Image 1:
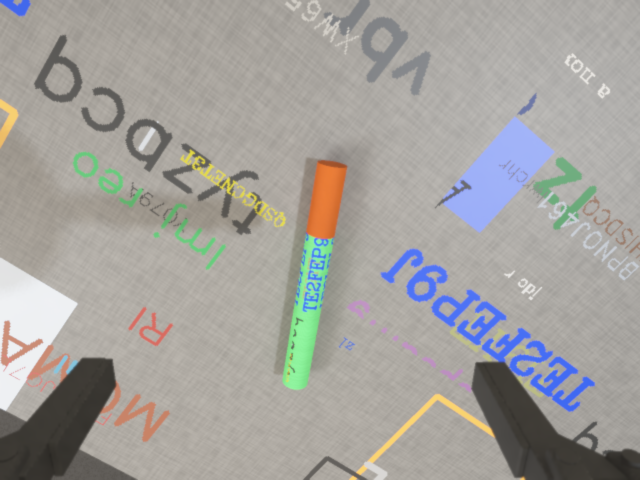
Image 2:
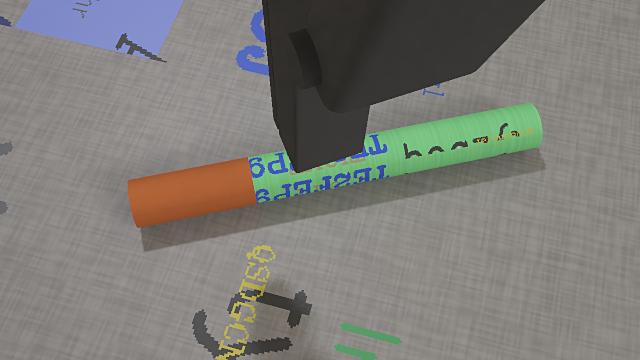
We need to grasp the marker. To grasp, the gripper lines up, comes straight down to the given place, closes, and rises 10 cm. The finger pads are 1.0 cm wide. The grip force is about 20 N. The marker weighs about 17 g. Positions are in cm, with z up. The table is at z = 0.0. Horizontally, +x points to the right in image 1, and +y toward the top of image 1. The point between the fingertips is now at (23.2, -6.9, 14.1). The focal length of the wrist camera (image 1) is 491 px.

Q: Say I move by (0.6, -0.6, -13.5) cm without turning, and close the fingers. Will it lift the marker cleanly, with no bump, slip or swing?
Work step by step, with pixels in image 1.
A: Open fingertips: (216, 236) and (408, 239)
Their height above the table: 0.6 cm
Way in: clear.
The fingers overlap it by 1.0 cm from their tips.
Width at the pads: 1.6 cm
Once gripped, the pads press on it head-on.
Weight: about 17 g
Center of mass: (312, 281), 2.8 cm horizontally from the middle of where it's gripped
The pads can hold that.
Answer: Yes.
